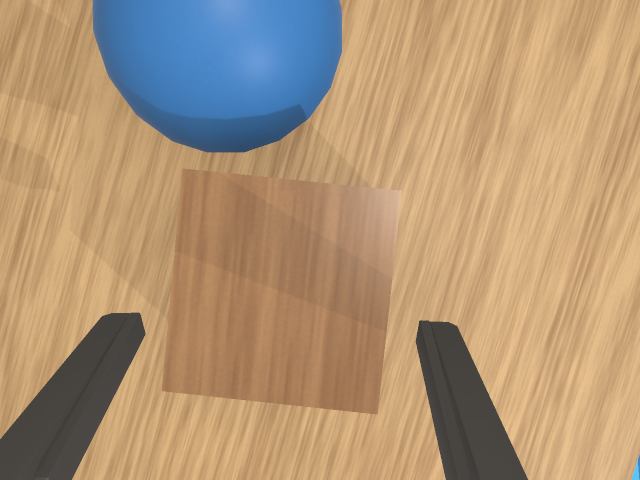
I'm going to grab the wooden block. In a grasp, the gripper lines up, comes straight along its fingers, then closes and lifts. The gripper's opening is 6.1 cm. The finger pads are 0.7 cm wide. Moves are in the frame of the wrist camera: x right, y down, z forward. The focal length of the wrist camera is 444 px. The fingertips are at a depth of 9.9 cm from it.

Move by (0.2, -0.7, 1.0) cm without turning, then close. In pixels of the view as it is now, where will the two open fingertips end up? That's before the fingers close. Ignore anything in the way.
(166, 287) and (415, 293)

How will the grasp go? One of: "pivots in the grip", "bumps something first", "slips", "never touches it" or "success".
success
